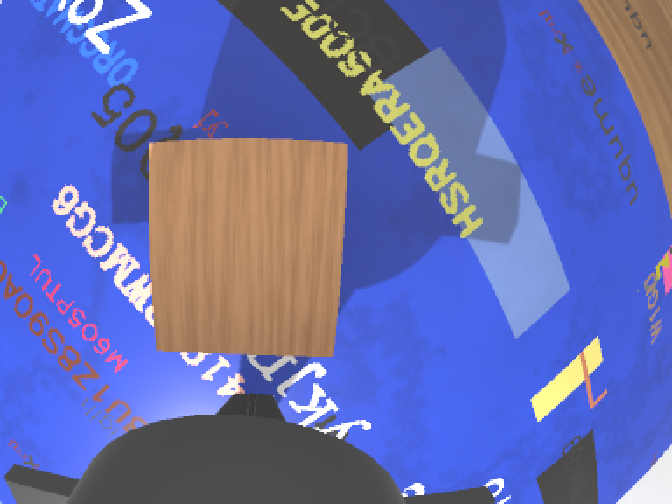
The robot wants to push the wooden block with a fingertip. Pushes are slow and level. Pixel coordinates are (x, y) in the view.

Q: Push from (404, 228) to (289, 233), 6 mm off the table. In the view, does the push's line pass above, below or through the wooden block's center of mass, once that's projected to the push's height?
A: Through it

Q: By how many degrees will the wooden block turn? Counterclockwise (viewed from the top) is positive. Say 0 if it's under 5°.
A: 0
